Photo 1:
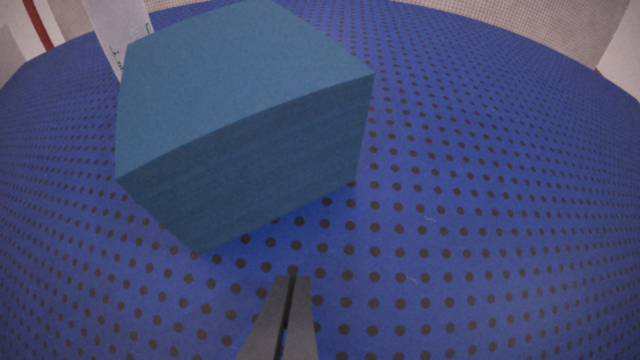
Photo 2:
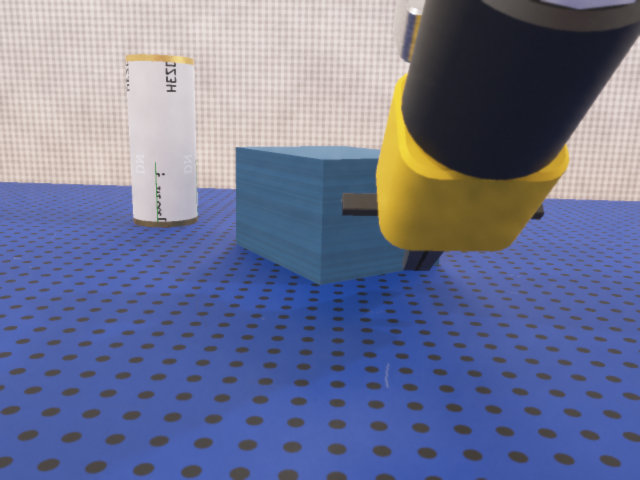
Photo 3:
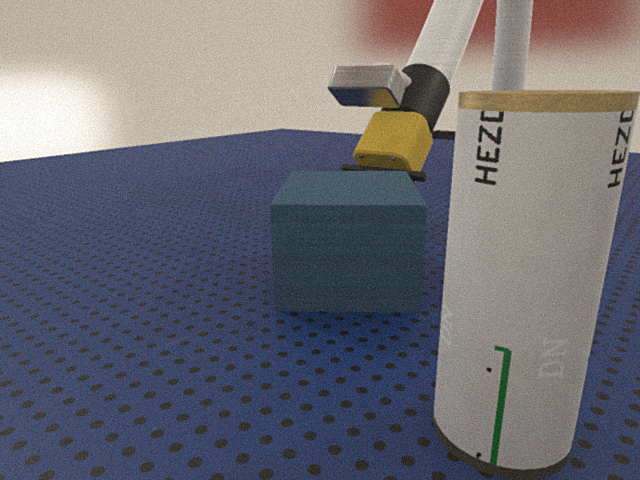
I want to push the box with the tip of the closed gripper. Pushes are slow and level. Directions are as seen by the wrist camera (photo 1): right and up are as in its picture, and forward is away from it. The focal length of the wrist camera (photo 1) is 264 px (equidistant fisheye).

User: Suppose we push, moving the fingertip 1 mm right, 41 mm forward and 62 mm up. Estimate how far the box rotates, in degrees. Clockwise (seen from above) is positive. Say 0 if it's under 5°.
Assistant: -20

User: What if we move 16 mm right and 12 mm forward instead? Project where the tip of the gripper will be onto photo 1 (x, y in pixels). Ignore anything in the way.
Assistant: (332, 269)

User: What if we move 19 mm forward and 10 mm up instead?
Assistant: (297, 243)
